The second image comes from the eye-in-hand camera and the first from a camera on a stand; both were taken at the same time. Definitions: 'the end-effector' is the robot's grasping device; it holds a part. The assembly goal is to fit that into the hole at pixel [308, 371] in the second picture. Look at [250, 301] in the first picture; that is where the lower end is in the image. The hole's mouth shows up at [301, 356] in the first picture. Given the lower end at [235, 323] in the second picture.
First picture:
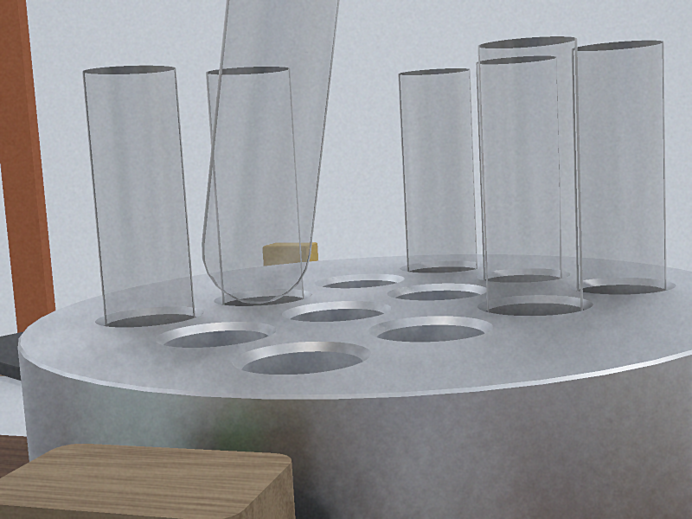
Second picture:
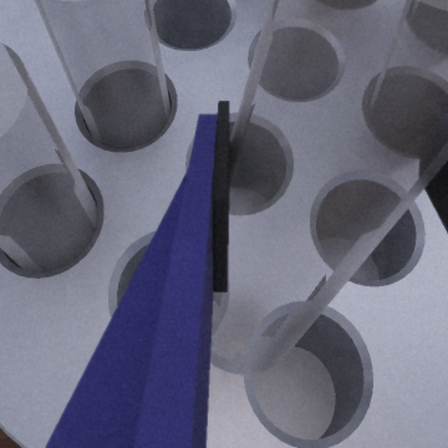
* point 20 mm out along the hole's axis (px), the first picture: [296, 270]
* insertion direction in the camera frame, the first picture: [0.05, 0.99, 0.13]
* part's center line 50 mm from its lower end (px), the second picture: [275, 245]
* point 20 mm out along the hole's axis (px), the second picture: [316, 359]
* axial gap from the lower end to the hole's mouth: 10.8 mm
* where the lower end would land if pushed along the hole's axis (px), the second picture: [235, 331]
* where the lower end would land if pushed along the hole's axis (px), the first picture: [253, 345]

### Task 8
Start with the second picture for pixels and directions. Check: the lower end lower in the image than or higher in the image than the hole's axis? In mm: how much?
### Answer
higher, 8.6 mm

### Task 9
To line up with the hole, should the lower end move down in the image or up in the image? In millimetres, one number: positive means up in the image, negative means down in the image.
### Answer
-8.6

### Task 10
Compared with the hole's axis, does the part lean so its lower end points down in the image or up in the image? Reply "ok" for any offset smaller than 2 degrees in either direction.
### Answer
down

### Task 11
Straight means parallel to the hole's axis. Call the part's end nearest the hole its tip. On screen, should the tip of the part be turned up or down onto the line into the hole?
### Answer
up

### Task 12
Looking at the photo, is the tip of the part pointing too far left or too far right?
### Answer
It's pointing too far left.

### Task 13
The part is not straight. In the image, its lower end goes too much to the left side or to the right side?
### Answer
left
